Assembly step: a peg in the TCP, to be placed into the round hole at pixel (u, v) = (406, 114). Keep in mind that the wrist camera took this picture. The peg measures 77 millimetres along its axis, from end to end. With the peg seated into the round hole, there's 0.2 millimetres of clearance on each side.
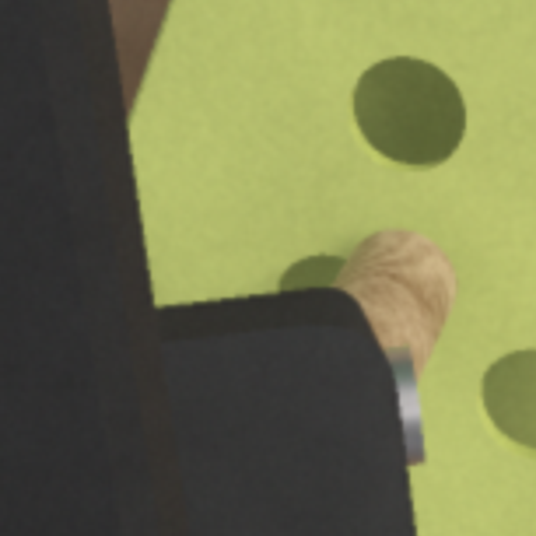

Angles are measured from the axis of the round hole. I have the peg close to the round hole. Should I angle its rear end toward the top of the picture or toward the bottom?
Top
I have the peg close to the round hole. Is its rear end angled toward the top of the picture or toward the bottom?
Bottom
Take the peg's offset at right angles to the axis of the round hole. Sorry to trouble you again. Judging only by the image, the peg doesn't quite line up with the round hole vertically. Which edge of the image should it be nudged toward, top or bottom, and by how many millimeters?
Top, 12.5 mm
